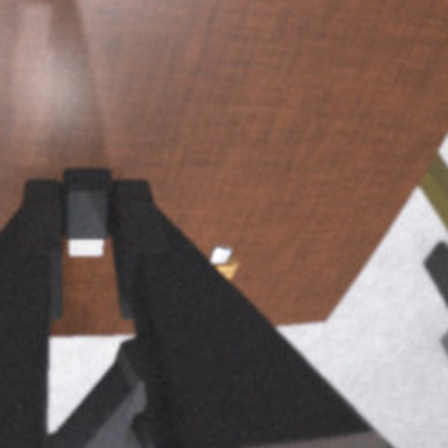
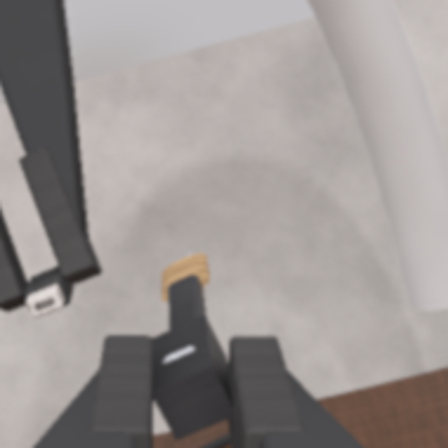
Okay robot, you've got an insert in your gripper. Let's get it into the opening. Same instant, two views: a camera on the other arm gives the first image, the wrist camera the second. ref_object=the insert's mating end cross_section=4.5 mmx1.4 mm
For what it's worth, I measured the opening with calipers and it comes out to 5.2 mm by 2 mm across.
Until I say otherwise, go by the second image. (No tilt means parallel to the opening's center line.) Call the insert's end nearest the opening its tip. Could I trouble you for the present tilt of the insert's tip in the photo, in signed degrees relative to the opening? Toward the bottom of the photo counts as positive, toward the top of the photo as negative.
-7°
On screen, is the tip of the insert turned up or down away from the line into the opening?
up
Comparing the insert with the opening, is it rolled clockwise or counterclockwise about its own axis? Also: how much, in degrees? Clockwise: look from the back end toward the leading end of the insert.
Unclear from this view: probably between 19° clockwise and 9° counterclockwise. A closer look or another angle would help.
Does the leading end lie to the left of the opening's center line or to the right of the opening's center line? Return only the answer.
right
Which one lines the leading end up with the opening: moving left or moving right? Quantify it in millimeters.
32.5 mm left
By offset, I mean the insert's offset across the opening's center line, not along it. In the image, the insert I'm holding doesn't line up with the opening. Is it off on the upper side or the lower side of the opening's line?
upper
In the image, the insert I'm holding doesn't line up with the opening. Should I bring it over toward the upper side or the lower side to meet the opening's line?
lower
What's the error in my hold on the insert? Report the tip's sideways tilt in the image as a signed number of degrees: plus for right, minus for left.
3°
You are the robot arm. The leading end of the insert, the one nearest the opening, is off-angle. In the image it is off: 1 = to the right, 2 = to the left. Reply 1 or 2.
1
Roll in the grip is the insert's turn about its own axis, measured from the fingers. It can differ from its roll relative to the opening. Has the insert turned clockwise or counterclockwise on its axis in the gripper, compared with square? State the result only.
counterclockwise
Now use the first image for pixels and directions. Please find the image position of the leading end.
[223, 248]
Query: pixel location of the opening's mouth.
[85, 248]
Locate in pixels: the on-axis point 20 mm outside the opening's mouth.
[83, 298]
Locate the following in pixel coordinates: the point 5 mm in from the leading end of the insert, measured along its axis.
[218, 259]
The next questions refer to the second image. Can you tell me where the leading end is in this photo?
[183, 258]
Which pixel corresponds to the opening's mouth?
[44, 304]
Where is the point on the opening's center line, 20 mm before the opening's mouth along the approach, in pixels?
[36, 326]
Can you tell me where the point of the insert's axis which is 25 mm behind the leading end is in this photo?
[186, 296]
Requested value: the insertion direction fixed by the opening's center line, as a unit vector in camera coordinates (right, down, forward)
[-0.05, -0.13, 0.99]
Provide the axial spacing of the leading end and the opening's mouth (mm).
3.2
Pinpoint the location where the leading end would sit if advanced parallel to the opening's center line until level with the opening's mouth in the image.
[182, 255]
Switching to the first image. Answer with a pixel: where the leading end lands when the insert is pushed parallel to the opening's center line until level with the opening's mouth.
[225, 239]
